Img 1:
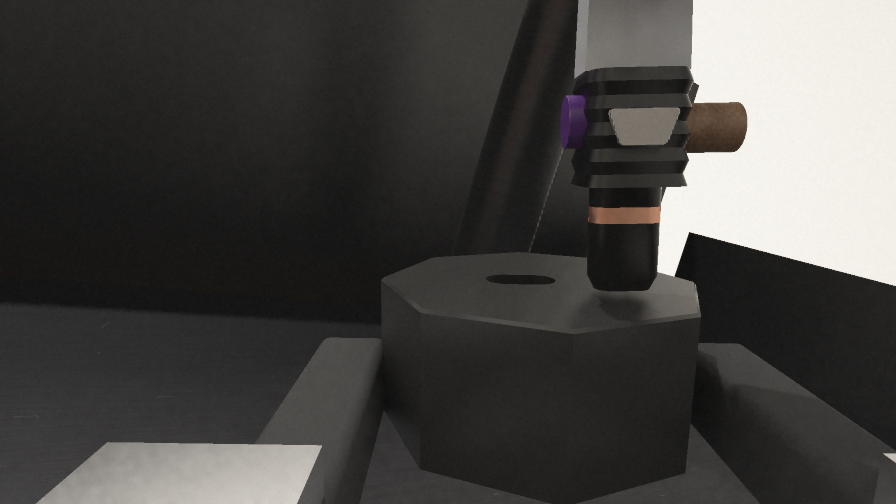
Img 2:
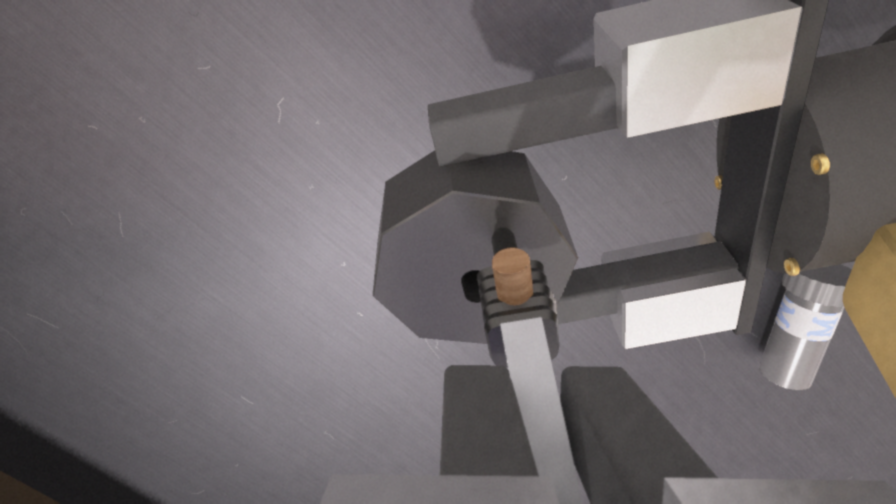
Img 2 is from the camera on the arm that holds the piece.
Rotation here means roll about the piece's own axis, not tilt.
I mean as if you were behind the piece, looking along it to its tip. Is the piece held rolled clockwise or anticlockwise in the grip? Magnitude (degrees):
Anticlockwise, 10°

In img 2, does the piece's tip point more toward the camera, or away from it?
Away
